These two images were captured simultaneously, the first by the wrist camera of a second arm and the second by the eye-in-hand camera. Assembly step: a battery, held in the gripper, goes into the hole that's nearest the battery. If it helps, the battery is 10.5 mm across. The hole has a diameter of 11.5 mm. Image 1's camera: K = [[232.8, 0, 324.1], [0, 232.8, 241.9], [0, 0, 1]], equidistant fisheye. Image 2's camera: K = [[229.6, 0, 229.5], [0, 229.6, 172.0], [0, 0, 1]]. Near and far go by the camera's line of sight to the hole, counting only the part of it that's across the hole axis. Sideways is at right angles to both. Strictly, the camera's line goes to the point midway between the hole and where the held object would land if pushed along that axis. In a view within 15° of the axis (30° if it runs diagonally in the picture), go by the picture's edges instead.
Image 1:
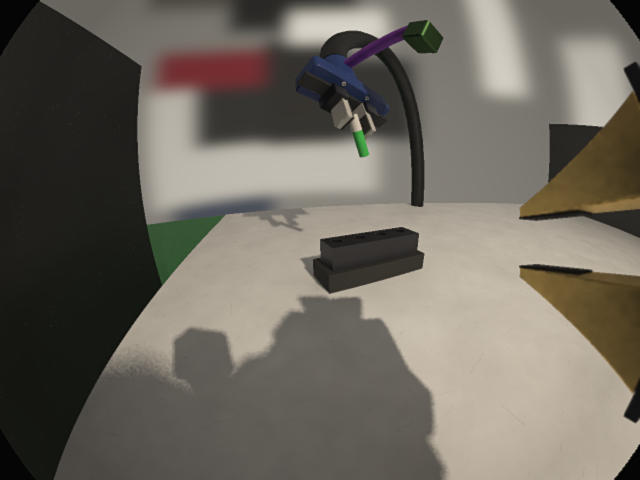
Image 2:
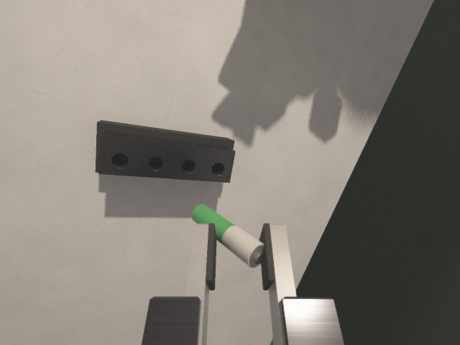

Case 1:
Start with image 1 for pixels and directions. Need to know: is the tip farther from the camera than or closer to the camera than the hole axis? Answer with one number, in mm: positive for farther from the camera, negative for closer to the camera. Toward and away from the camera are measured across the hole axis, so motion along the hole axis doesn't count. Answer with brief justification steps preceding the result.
Image 1: tip at (364, 156), hole at (360, 236)
Image 2: tip at (199, 213), hole at (188, 166)
Let g be the gap along the axis, d the offset away from image 1's camera, and s the offset to the right in image 1
s ≈ 3.9 mm
In image 1 it looks 81.8 mm out along the axis: 0.95 g + 0.3 d = 81.8
In image 2 it looks -7.4 mm across the axis (right is positive): -0.93 d - 0.37 s = -7.4
Solving: g = 84.1 mm, d = 6.4 mm
Answer: 6.4

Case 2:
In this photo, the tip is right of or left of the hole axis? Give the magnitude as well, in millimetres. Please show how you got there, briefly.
Tip at (364, 156), hole at (360, 236)
Gap along the axis ≈ 83.7 mm
Pushed straight in, it lands at (363, 235)
Its miss has a component of 3.6 px right
Scale that way ≈ 0.93 px/mm
Offset = 3.6 / 0.93 = 3.9 mm
Answer: 3.9 mm right

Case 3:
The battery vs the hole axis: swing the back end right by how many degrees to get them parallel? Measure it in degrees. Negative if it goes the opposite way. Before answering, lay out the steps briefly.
Tip at (364, 156)
30 mm back along its center line: (356, 128)
If it were straight, that would be at (364, 127)
The difference has a component of 8.1 px left
At about 1.01 px/mm, that's 8.1 / 1.01 = 8.0 mm
Its back end leans asin(8.0 / 30) = 15° that way, so its tip points right
Answer: 15

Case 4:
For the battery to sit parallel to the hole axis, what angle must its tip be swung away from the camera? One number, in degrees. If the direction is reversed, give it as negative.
-13
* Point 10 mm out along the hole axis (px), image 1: (360, 227)
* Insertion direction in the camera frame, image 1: [0.02, 0.95, 0.32]
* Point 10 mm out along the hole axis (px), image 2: (190, 170)
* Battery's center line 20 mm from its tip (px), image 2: (222, 229)
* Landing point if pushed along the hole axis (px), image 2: (180, 169)
